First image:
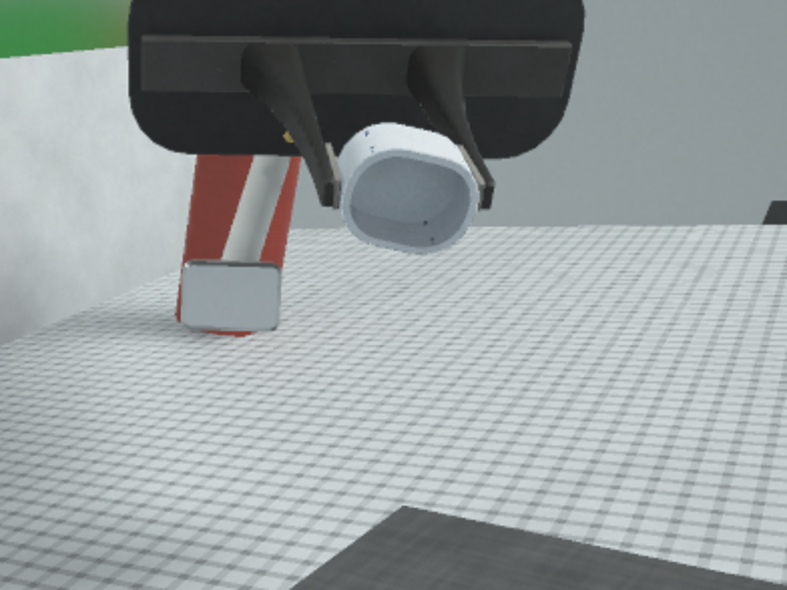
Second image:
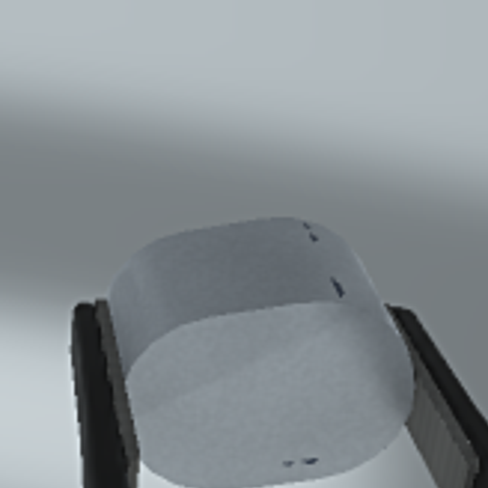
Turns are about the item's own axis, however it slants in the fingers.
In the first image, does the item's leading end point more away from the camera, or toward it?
Toward

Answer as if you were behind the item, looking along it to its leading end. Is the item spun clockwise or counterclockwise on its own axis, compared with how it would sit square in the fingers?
Counterclockwise

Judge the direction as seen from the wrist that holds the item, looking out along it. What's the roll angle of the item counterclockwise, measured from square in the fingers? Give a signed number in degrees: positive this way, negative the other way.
12

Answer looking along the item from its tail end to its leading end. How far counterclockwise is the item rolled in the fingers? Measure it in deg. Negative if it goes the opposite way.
12

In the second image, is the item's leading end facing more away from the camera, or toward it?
Away
